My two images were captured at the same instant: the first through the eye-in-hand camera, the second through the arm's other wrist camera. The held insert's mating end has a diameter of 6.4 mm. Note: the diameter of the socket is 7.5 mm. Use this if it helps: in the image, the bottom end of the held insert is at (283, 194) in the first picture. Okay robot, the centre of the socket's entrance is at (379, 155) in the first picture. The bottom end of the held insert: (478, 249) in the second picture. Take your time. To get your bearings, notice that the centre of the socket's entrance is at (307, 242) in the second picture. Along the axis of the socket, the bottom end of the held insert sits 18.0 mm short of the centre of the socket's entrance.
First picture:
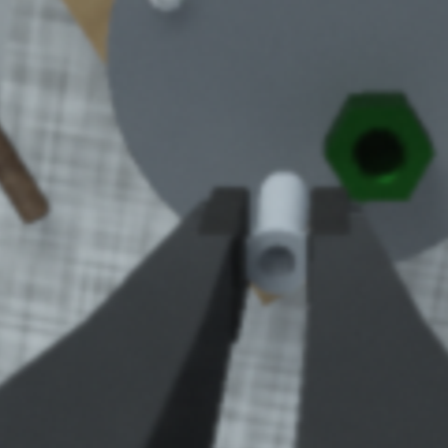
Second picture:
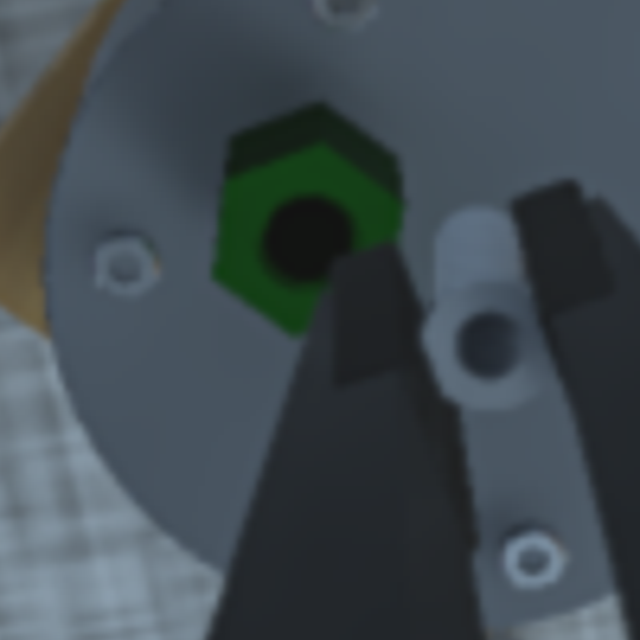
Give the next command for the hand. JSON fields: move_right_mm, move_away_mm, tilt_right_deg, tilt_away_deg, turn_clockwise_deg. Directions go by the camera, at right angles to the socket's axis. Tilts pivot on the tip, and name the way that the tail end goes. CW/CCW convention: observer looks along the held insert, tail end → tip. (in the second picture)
{"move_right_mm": -13.2, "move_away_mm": 5.0, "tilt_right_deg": 2, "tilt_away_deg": 6, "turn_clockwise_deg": 0}
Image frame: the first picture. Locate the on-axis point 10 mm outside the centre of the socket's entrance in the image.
(381, 170)
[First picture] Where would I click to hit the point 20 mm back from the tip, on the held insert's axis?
(278, 251)
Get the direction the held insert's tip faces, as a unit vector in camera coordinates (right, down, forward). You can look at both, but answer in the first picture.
[-0.01, -0.33, 0.95]
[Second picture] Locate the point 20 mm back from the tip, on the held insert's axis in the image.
(487, 329)
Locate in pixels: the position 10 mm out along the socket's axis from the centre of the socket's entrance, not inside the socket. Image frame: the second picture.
(307, 287)
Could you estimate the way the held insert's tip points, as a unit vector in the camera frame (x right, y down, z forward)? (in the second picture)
[0.07, -0.21, 0.98]
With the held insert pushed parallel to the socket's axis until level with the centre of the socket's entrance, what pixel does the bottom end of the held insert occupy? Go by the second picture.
(462, 171)
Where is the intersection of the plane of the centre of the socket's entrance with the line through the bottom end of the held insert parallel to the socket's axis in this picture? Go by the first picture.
(288, 163)
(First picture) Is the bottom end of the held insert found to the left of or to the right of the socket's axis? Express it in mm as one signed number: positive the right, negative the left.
-14.1
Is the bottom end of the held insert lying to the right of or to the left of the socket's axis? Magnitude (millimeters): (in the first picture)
Left, 14.1 mm
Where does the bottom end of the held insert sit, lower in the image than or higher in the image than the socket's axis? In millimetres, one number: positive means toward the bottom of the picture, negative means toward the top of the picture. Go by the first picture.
1.4
